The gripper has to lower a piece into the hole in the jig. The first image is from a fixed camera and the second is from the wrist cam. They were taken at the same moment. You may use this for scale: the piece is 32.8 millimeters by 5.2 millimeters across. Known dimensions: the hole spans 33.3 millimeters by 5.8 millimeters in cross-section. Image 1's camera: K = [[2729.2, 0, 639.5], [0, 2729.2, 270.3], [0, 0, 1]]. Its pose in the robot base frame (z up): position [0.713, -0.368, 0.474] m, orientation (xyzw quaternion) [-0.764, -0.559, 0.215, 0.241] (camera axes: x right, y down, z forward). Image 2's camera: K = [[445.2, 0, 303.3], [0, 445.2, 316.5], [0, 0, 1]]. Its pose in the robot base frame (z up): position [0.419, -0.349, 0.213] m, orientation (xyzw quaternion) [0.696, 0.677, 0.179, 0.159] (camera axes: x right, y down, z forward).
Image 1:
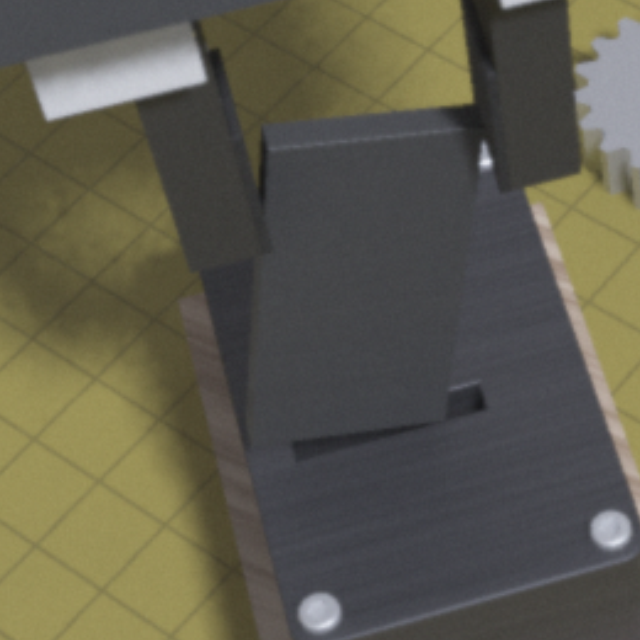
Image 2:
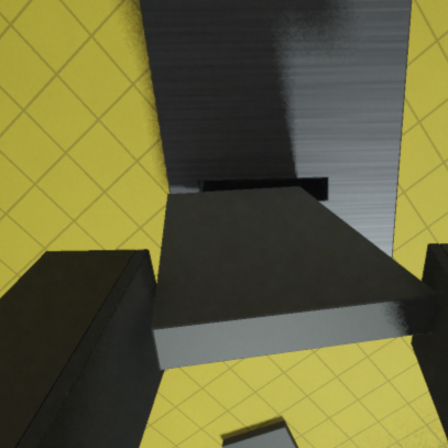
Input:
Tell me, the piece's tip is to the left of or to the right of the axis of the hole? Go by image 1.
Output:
left
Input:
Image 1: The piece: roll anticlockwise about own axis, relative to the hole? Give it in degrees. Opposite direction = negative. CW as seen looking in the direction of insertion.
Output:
-0.7
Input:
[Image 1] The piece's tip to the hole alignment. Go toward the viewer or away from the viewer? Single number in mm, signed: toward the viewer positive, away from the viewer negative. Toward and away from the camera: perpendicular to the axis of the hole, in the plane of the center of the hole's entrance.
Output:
-1
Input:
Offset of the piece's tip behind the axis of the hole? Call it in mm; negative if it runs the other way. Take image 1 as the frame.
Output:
-1
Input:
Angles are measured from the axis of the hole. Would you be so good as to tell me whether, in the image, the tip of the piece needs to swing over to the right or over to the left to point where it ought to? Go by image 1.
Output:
It needs to swing 12.0° over to the right.
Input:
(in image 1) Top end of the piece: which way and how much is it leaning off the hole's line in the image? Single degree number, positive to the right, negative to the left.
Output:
12.0°
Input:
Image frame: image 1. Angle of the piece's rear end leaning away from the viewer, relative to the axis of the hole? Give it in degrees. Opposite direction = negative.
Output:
1.1
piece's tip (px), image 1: (346,422)
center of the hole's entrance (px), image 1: (387,421)
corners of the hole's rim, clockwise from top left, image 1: (288,434), (478,381), (487,408), (295,461)
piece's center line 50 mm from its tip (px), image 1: (365,221)
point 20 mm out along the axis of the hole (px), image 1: (371,352)
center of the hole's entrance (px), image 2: (264,190)
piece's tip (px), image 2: (236,200)
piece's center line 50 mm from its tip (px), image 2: (271,267)
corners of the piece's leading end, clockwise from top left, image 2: (167,193), (299,186), (299,206), (170,215)
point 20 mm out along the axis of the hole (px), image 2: (259,209)
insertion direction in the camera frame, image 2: [-0.03, -0.46, 0.89]
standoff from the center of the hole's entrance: 5 mm
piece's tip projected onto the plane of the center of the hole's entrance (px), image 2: (238,196)
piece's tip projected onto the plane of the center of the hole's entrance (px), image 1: (350,437)
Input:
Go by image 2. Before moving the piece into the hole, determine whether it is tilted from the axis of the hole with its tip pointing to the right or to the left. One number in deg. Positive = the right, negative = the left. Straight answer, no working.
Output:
-12.0
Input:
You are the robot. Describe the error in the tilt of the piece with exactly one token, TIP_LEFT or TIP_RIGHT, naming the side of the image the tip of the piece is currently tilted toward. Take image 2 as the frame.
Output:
TIP_LEFT
